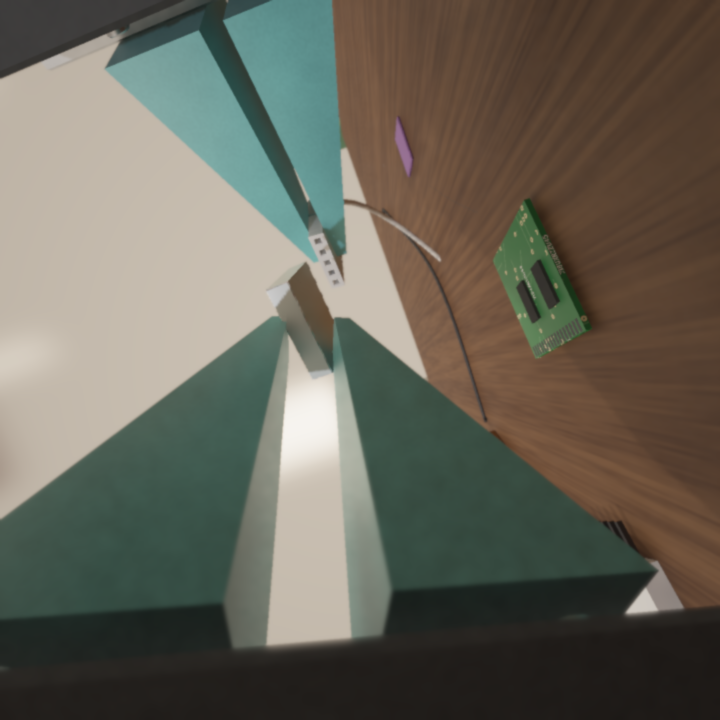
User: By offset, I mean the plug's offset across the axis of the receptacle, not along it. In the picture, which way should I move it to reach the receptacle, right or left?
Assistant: right
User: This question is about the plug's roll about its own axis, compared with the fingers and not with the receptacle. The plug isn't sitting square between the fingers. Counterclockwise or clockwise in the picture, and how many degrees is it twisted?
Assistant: Counterclockwise, 26°
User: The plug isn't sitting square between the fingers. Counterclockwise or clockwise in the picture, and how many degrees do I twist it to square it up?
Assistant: Clockwise, 26°
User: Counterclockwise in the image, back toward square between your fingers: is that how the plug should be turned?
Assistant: No
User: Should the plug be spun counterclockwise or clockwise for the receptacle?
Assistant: Clockwise
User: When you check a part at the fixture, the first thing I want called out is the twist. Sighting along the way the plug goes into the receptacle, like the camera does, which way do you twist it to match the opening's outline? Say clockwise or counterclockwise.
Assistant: clockwise
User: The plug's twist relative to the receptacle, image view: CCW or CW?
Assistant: CCW
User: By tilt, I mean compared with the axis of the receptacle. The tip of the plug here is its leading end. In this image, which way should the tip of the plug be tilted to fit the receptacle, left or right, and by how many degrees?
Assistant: Left, 7 degrees
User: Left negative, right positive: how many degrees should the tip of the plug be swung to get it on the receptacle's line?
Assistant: -7°
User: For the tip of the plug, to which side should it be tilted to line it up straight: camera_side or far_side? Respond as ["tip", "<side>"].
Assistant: ["tip", "camera_side"]
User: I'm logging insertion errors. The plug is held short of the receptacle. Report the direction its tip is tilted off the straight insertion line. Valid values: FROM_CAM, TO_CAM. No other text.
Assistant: FROM_CAM
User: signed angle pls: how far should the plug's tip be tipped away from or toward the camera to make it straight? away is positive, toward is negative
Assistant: -30°
